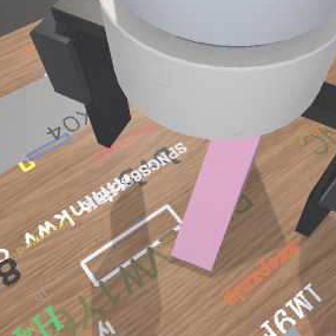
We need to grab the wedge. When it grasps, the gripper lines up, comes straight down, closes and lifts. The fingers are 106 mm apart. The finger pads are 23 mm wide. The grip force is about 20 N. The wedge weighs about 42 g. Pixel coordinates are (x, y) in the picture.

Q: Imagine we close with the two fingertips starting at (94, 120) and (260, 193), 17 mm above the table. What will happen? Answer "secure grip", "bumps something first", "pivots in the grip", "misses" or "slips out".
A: secure grip
